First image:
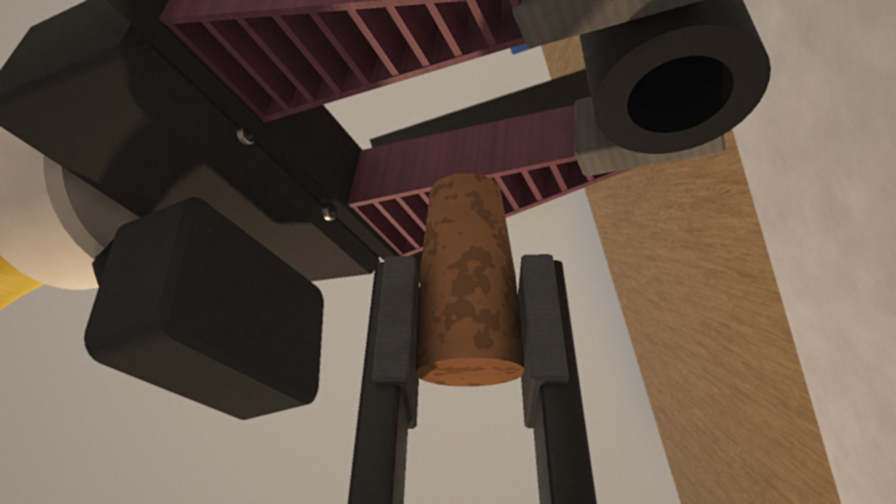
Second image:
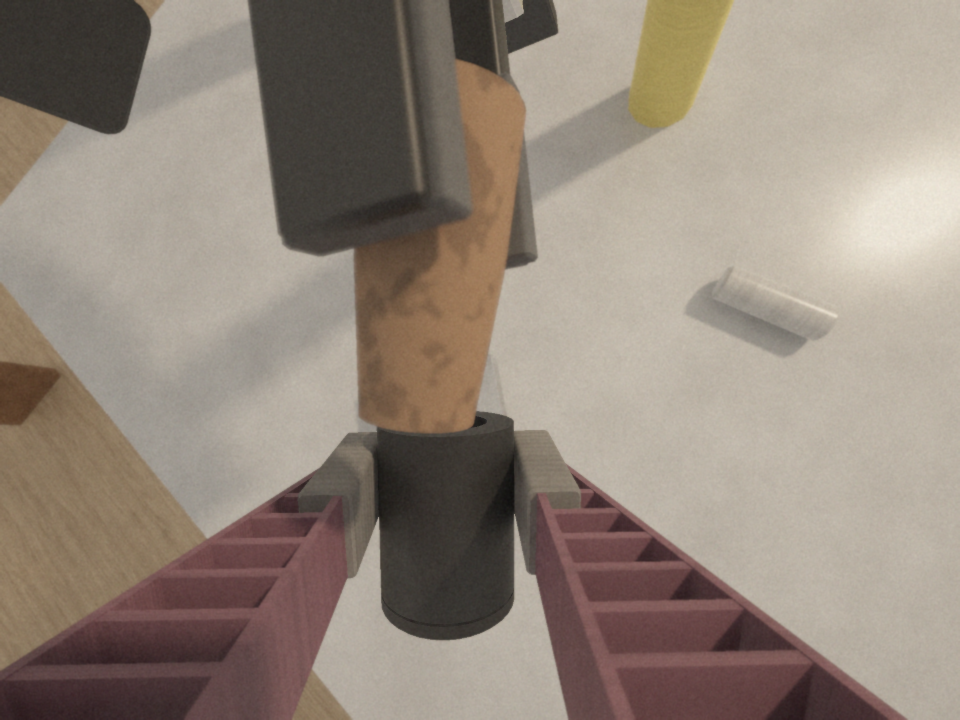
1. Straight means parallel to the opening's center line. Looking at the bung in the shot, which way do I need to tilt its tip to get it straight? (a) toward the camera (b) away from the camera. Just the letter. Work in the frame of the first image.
b
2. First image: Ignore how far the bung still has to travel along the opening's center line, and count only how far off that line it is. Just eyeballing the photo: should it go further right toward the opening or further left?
It should go further right.
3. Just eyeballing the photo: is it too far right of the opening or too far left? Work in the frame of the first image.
It's too far left.
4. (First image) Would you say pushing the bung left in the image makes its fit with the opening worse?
Yes
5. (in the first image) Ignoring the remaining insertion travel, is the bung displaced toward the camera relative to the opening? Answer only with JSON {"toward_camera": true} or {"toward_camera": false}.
{"toward_camera": false}
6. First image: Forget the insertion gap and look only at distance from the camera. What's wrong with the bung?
Too far from the camera.
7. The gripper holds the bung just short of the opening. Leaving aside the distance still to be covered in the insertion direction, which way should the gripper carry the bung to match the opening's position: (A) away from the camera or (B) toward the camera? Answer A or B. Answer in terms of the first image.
B
